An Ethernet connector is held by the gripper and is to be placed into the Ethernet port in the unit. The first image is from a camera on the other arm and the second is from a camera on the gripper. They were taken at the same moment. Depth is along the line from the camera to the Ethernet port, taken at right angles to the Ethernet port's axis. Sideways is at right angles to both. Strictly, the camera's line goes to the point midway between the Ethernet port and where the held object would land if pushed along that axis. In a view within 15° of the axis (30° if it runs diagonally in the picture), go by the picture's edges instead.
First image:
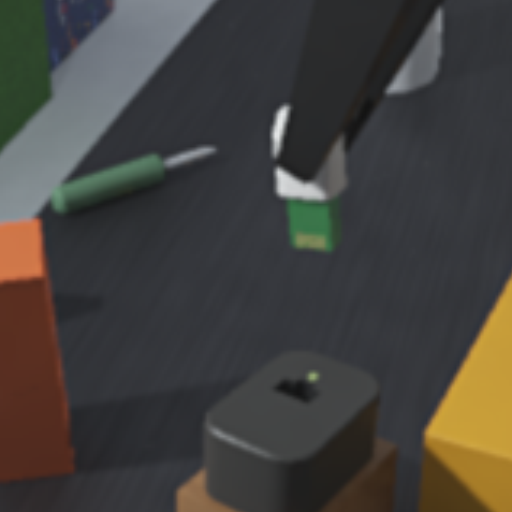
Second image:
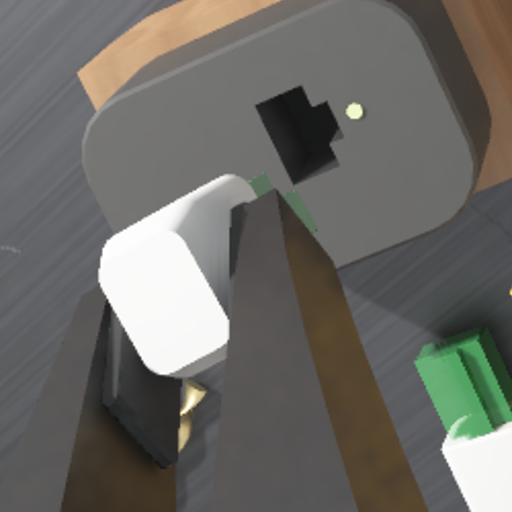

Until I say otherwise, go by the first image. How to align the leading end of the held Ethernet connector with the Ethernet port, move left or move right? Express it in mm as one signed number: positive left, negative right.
2.6
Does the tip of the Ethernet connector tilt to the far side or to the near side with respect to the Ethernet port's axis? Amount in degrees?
4 degrees to the near side
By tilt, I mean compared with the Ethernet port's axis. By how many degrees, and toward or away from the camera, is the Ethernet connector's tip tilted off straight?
4 degrees, toward the camera.
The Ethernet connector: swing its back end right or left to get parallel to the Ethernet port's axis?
Right
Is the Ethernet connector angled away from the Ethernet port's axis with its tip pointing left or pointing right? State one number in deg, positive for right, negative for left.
8
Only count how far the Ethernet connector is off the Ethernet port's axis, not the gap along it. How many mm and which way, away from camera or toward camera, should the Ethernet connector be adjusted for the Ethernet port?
3.4 mm toward the camera.
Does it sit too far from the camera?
Yes.
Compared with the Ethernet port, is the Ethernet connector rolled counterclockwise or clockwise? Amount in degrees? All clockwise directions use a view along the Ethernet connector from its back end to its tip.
6 degrees counterclockwise
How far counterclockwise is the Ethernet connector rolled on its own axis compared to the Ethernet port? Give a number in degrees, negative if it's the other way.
6
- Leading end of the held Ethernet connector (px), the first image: [316, 244]
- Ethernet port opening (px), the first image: [296, 390]
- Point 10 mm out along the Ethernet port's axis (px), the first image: [298, 360]
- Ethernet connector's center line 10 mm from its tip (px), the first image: [314, 209]
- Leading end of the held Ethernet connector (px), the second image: [266, 231]
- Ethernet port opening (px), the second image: [297, 135]
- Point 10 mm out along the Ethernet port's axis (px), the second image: [284, 156]
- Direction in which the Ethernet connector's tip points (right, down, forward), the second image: [0.26, -0.20, 0.94]
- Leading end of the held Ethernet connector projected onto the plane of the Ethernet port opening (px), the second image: [328, 127]
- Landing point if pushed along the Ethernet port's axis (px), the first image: [306, 384]
